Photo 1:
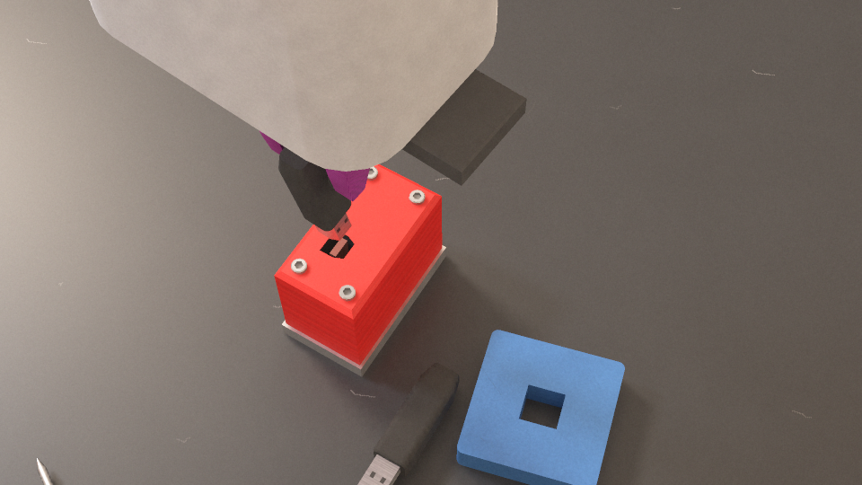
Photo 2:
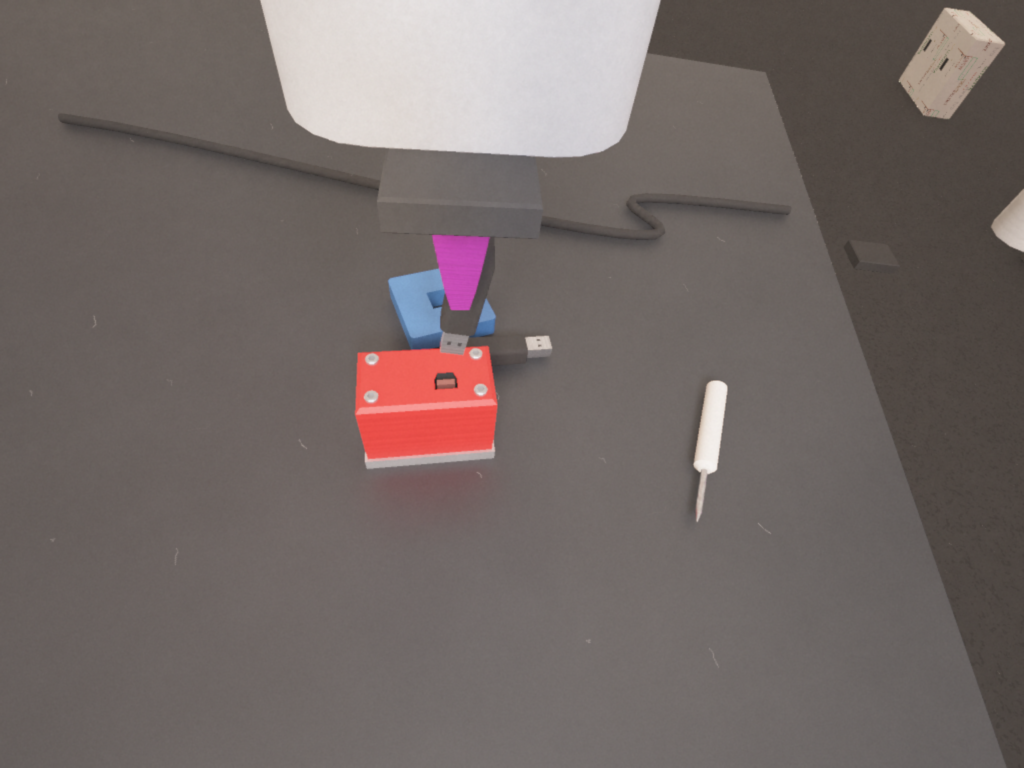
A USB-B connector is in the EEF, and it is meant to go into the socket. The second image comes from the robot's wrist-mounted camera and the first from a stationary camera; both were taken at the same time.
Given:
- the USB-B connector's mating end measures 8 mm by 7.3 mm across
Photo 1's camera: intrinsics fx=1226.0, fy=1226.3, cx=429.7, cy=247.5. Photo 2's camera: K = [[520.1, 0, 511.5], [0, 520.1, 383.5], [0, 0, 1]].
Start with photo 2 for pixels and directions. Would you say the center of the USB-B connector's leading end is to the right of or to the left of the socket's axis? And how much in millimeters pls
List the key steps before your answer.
Leading end at [451, 346], socket at [445, 380]
Gap along the axis ≈ 16.2 mm
Pushed straight in, it lands at [452, 375]
Its miss has a component of 6.3 px right
Scale that way ≈ 2.73 px/mm
Offset = 6.3 / 2.73 = 2.3 mm
Answer: Right, 2.3 mm
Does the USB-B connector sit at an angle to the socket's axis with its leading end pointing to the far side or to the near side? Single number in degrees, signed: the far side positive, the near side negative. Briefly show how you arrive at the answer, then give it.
If it were straight, the USB-B connector would be seen about 41° from end-on
It's seen about 40° from end-on
Its top leans 41 - 40 = 1° to the near side, so its leading end points to the far side
Answer: 1
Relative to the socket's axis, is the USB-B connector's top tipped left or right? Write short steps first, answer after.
Leading end at [451, 346]
10 mm back along its center line: [456, 327]
If it were straight, that would be at [451, 326]
The difference has a component of 5.0 px right
At about 3.05 px/mm, that's 5.0 / 3.05 = 1.6 mm
Its top leans asin(1.6 / 10) = 9° that way, so its leading end points left
Answer: Right
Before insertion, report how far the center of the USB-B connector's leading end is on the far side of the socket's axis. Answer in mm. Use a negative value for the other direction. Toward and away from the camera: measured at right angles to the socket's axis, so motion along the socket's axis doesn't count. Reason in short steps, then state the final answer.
Photo 2: leading end at [451, 346], socket at [445, 380]
Photo 1: leading end at [336, 227], socket at [338, 245]
Let g be the gap along the axis, d the offset away from photo 2's camera, and s the offset to the right in photo 2
s ≈ 2.3 mm
In photo 2 it looks 11.9 mm out along the axis: 0.61 g + 0.79 d - 0.01 s = 11.9
In photo 1 it looks 5.3 mm out along the axis: 0.51 g - 0.6 d - 0.62 s = 5.3
Solving: g = 16.2 mm, d = 2.6 mm
Answer: 2.6
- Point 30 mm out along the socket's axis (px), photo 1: [330, 191]
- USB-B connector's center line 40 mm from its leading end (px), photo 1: [305, 163]
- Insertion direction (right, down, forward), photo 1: [0.01, 0.50, 0.87]
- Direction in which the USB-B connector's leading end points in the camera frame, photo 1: [0.13, 0.39, 0.91]
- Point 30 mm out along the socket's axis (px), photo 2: [444, 323]
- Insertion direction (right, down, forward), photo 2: [-0.09, 0.60, 0.79]
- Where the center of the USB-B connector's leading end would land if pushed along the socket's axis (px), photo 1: [340, 255]
